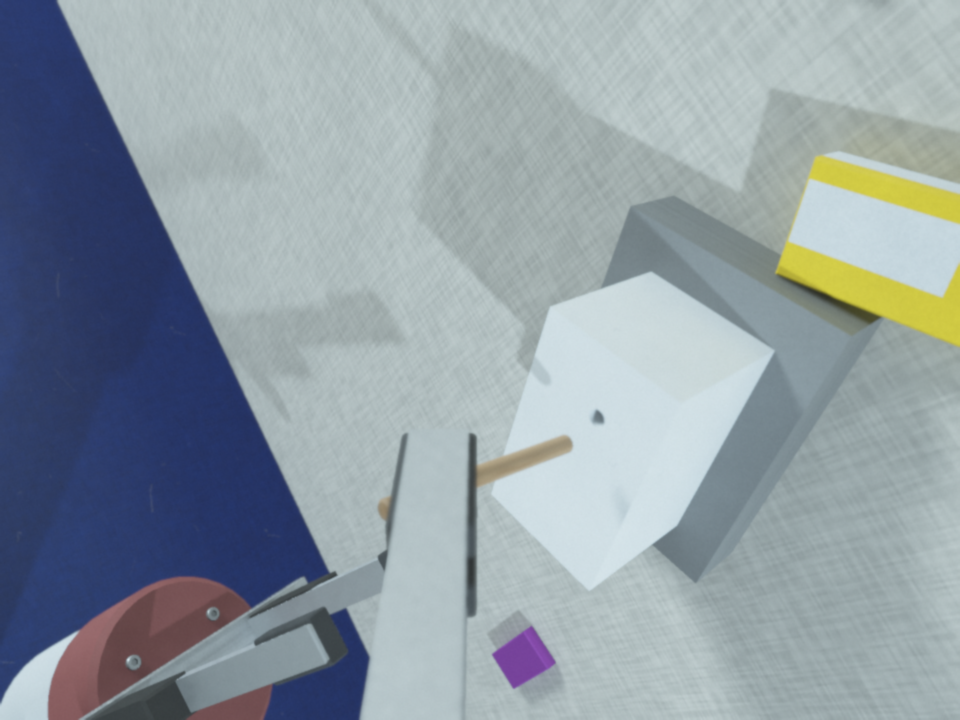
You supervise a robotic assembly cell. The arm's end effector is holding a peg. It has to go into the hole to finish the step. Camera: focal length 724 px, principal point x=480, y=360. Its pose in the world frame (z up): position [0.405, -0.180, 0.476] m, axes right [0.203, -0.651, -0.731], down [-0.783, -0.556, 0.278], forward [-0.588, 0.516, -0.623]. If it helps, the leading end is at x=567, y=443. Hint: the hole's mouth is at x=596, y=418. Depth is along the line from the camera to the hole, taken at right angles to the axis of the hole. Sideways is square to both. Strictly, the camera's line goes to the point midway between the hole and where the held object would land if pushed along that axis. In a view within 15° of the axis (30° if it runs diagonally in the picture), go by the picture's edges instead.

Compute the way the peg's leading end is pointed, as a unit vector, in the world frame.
[-0.12, -0.04, -0.99]
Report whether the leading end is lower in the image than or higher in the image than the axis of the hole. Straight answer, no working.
lower
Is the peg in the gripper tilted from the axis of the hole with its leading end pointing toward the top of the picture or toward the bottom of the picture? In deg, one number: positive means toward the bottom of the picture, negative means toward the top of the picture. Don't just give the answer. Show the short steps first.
Leading end at x=567, y=443
30 mm back along its center line: x=461, y=482
If it were straight, that would be at x=460, y=500
The difference has a component of 15.4 px toward the top of the picture
At about 5.5 px/mm, that's 15.4 / 5.5 = 2.8 mm
Its tail end leans asin(2.8 / 30) = 5° that way, so its leading end points toward the bottom of the picture
So: 5
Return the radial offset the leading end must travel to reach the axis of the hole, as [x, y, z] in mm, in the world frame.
[4.0, -0.3, 0.0]
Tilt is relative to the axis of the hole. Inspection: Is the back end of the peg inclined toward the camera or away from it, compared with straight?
The back end is inclined 5° toward the camera.
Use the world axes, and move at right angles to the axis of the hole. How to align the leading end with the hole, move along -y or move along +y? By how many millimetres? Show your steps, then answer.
Move toward the bottom of the picture ≈ -1.7 mm, along [-0.50, -0.86, 0.00]
Move to the far side ≈ -3.6 mm, along [-0.86, 0.50, 0.00]
y: -1.7 × -0.86 + -3.6 × 0.5 = -0.3 mm
So: 0.3 mm -y
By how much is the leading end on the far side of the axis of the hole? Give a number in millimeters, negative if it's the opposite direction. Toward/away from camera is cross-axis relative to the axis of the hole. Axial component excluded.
3.6
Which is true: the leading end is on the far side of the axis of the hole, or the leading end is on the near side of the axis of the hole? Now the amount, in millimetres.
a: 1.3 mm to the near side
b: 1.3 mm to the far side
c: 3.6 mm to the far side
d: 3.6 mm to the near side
c
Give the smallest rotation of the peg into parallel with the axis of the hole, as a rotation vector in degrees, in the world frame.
[2, -7, 0]
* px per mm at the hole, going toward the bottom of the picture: 4.7
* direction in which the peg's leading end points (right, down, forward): [0.73, -0.16, 0.67]
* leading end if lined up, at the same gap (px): x=573, y=430
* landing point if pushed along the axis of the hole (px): x=590, y=430
